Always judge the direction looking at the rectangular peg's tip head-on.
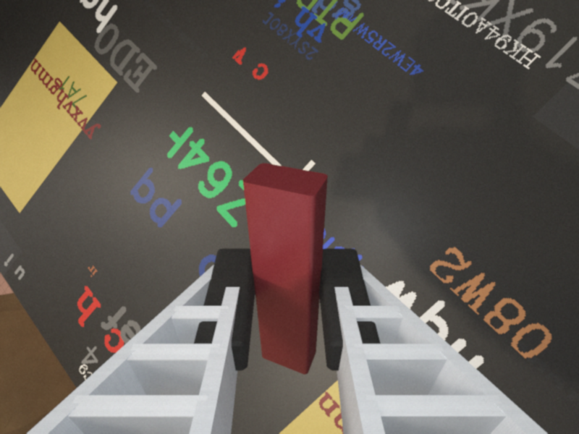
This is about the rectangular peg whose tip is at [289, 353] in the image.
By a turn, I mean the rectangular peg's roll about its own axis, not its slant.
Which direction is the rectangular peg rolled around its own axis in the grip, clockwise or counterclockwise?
counterclockwise
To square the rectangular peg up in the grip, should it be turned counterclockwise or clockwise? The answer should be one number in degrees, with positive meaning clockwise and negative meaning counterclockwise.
23
